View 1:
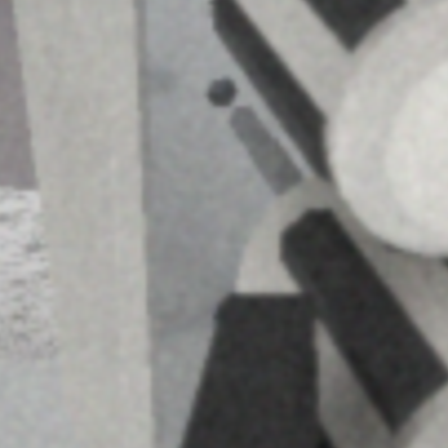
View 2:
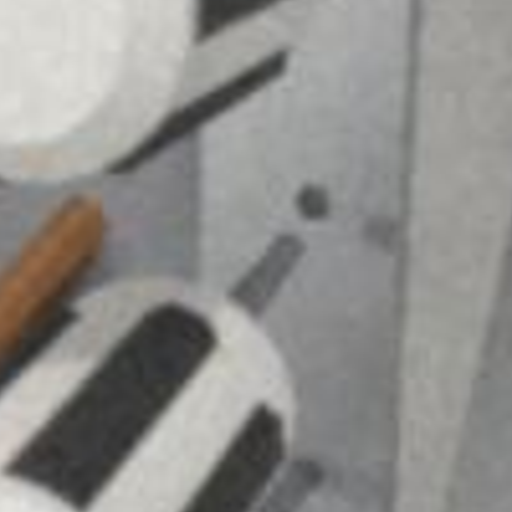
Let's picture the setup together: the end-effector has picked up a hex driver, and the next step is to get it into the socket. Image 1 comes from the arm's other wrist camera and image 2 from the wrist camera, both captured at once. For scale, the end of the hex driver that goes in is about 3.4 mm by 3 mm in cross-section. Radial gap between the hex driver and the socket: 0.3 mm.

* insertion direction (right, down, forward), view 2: [0.34, -0.35, 0.87]
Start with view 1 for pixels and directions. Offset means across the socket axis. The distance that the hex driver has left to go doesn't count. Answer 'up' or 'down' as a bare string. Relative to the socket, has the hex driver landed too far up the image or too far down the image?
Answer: up
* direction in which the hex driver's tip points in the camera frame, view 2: [0.32, -0.41, 0.85]
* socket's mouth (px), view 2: (313, 203)
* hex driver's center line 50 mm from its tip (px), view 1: (384, 318)
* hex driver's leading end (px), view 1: (242, 118)
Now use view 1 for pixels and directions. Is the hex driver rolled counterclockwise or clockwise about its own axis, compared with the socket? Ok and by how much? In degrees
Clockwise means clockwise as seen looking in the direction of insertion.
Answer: Hard to tell from this view: somewhere between 9.0 degrees clockwise and 26.0 degrees counterclockwise. A closer look or another angle would help.
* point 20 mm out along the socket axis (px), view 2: (259, 251)
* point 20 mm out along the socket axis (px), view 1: (269, 164)
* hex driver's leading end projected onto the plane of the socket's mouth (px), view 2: (319, 220)
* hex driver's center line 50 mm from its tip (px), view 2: (126, 450)
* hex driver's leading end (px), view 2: (289, 248)
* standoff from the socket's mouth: 11.4 mm
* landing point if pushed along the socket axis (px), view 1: (216, 79)
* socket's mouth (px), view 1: (222, 92)
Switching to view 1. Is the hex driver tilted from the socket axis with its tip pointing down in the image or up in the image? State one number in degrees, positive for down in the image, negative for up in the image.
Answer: 3.6
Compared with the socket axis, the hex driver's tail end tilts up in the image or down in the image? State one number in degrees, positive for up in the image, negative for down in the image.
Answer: 3.6
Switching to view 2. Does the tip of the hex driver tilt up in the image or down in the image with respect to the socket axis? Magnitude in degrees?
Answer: up, 3.6 degrees
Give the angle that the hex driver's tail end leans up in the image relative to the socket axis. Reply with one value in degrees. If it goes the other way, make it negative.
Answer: -3.6
